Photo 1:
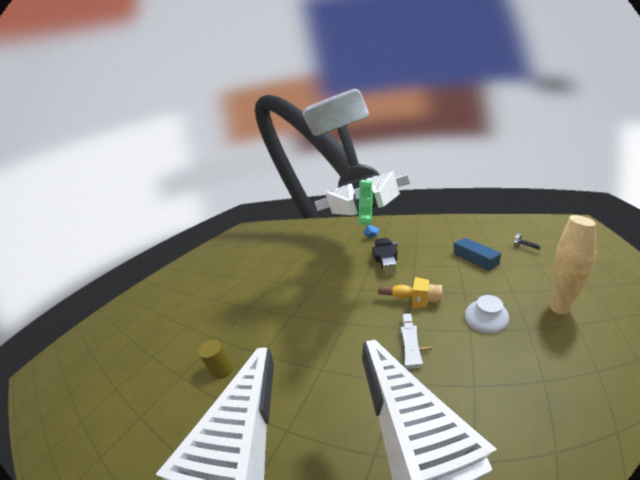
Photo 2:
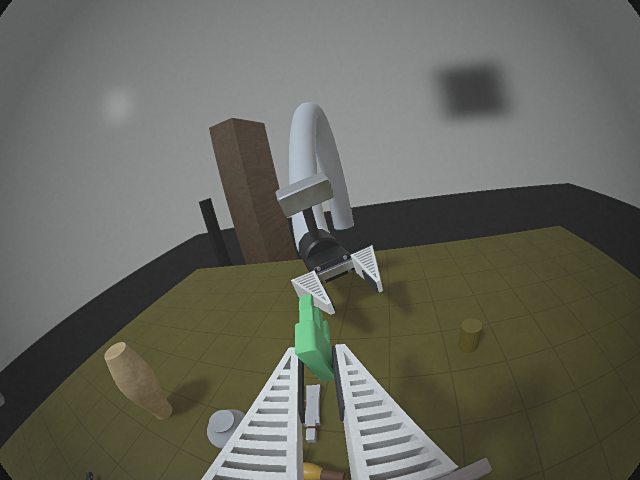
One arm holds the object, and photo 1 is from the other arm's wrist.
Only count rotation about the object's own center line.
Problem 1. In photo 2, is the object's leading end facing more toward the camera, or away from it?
away
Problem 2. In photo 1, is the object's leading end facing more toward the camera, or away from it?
toward
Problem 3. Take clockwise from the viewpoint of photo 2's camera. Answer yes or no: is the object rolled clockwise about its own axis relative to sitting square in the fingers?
no
